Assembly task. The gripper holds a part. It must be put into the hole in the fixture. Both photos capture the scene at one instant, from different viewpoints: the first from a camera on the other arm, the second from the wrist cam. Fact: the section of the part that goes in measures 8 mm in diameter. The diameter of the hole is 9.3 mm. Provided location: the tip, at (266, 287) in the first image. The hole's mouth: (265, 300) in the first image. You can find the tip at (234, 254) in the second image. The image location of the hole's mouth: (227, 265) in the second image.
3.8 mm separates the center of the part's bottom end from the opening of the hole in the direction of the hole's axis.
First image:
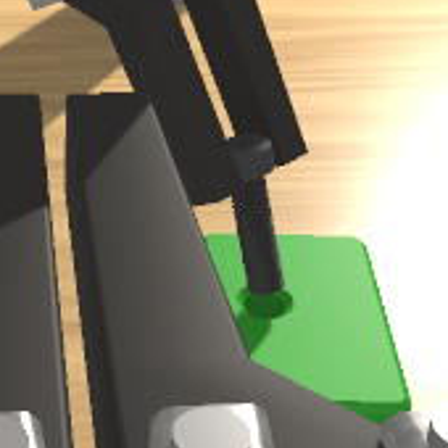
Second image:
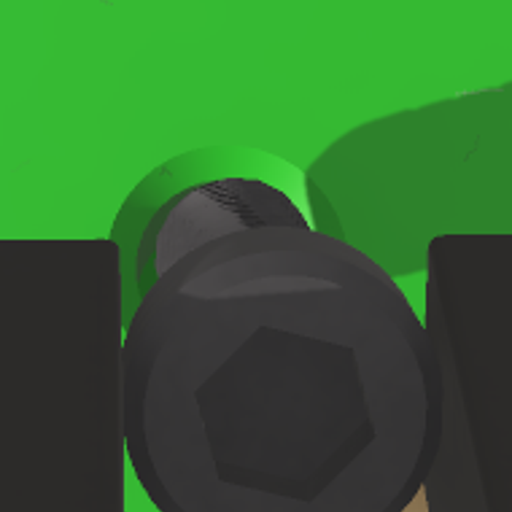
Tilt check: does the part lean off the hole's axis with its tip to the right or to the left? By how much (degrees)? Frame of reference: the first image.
Right, 15°
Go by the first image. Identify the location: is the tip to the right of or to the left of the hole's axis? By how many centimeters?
0.0 cm
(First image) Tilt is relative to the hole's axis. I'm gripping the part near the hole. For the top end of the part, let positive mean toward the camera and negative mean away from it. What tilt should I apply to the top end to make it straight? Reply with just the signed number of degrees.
9
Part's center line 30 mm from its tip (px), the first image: (242, 156)
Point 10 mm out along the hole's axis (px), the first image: (269, 262)
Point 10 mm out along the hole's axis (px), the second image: (234, 241)
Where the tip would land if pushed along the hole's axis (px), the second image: (232, 263)
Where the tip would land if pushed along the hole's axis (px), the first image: (264, 301)
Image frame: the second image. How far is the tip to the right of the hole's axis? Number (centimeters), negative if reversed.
0.0
